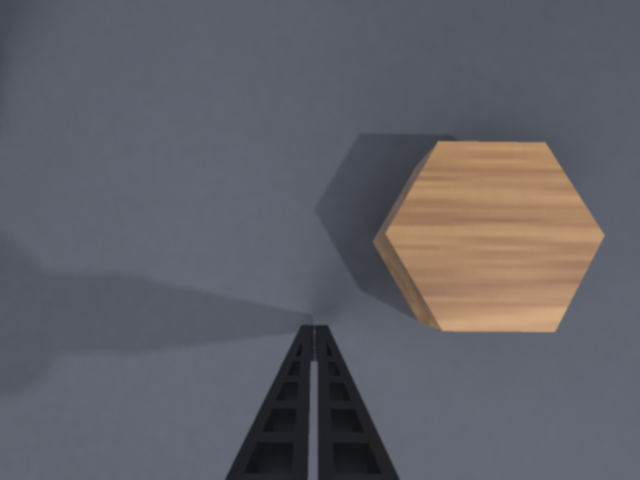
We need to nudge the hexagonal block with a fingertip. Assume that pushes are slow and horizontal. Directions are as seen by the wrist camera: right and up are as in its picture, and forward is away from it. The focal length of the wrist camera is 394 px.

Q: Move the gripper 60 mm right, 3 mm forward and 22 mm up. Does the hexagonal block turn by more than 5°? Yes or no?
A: Yes

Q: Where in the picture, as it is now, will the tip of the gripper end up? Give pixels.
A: (469, 273)

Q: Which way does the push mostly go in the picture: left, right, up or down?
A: right
